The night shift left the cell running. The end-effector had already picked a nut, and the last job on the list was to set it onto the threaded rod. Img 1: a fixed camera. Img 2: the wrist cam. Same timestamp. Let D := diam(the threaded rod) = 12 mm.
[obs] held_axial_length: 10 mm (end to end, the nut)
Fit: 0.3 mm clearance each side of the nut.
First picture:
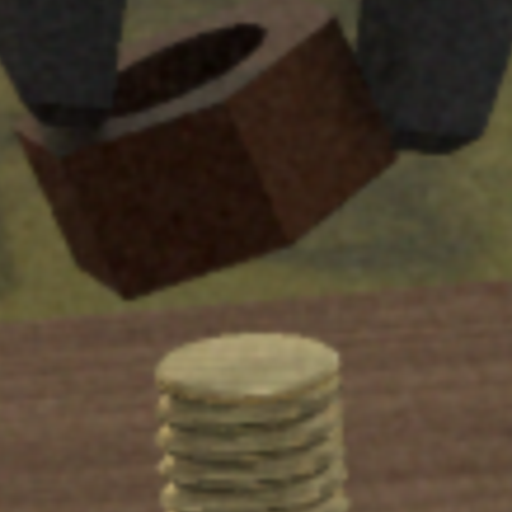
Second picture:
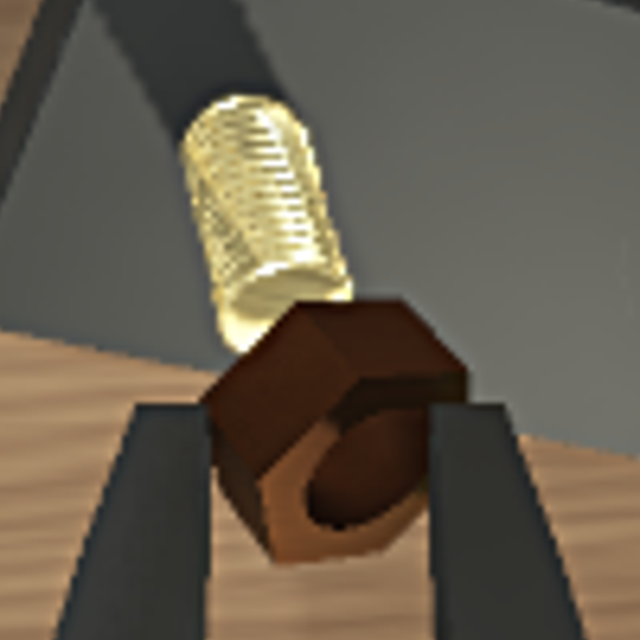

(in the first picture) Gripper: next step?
Tilt the nut's rear end 20 deg to the right, pivoting on its leading end. Then guide it straight on.
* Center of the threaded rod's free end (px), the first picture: [247, 361]
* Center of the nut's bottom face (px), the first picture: [238, 215]
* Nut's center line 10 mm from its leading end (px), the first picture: [174, 74]
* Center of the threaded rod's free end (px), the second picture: [288, 315]
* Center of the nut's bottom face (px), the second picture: [307, 390]
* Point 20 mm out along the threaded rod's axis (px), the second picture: [331, 479]
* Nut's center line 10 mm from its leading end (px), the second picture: [370, 468]
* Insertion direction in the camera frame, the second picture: [-0.18, -0.62, 0.76]
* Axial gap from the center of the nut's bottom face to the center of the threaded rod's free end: 9.4 mm
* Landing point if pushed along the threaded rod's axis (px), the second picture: [288, 317]
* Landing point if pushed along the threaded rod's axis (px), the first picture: [246, 360]
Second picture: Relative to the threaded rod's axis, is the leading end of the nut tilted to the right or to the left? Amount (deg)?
Left, 19 deg
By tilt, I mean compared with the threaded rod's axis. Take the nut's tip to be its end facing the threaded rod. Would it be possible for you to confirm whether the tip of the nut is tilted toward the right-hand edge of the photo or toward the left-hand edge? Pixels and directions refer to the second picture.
It is tilted toward the left-hand edge.
